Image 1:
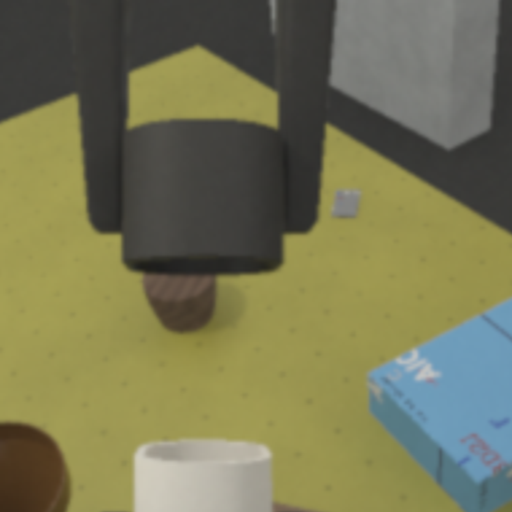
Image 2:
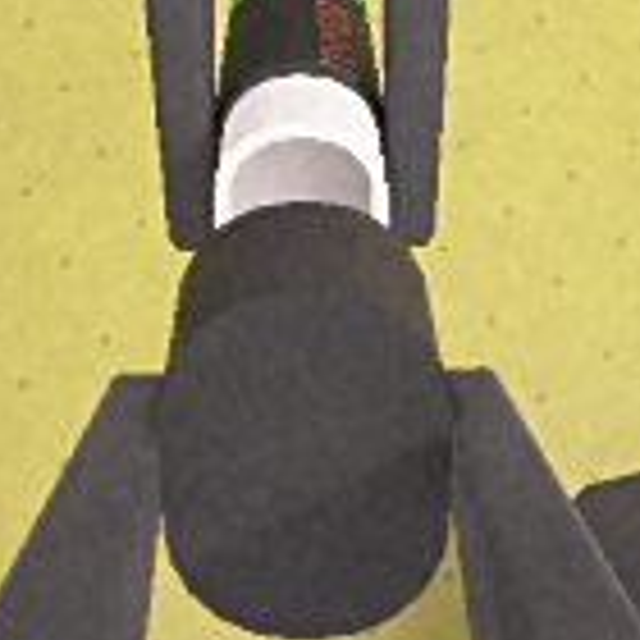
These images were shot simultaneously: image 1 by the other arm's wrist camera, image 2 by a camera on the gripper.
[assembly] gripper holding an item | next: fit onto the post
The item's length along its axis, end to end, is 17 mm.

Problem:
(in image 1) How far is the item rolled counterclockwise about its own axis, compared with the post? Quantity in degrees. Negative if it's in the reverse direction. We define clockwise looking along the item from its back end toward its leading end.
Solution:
0.0
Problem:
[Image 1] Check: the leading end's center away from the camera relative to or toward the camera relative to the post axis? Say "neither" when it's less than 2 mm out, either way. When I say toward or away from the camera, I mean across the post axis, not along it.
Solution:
neither
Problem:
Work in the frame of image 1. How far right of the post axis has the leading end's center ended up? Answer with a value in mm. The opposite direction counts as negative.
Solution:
0.0
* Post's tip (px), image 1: (203, 451)
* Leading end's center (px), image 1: (203, 268)
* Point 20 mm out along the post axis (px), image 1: (203, 302)
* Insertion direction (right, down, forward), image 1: [0.00, 0.99, -0.11]
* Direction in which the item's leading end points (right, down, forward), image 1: [0.00, 0.99, -0.11]
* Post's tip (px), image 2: (301, 236)
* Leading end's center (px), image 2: (303, 355)
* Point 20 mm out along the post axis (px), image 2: (303, 329)
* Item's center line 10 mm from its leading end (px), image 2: (304, 418)
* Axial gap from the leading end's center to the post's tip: 24.7 mm
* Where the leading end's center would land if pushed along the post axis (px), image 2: (301, 236)
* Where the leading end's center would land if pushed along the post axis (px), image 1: (203, 451)
